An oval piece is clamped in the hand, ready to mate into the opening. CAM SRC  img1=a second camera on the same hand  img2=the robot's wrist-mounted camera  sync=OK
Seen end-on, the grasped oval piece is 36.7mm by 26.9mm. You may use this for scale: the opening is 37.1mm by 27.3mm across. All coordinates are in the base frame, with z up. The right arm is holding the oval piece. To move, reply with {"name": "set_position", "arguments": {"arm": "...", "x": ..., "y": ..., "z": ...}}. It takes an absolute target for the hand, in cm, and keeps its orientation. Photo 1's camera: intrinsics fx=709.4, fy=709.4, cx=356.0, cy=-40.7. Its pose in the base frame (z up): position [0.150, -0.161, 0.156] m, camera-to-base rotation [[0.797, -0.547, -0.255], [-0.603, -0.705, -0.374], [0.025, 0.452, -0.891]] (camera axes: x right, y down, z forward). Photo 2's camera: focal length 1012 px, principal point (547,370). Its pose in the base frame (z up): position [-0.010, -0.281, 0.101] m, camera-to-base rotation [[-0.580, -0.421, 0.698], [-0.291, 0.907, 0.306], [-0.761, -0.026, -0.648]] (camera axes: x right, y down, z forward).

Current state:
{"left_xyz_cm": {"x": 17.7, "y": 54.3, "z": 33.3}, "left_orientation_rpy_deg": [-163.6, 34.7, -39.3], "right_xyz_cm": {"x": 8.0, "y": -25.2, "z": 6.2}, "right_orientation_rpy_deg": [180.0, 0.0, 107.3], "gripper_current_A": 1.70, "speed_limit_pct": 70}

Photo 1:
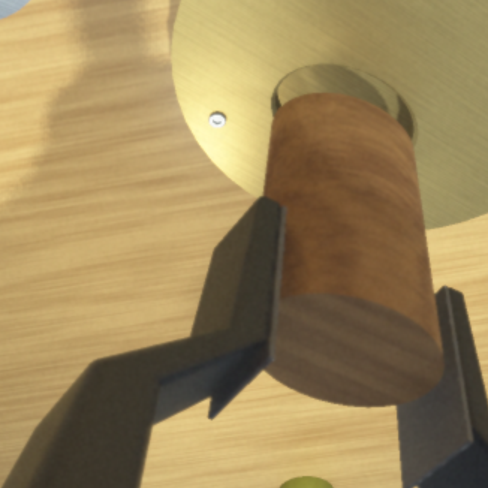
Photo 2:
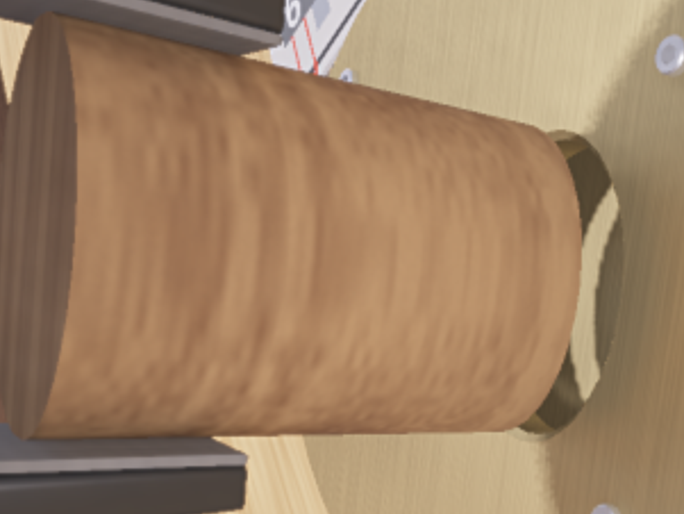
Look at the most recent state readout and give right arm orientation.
[180.0, 0.0, 107.3]
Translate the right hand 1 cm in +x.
{"name": "set_position", "arguments": {"arm": "right", "x": 9.0, "y": -25.2, "z": 6.2}}
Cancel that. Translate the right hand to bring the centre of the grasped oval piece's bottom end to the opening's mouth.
{"name": "set_position", "arguments": {"arm": "right", "x": 8.1, "y": -25.1, "z": 5.5}}
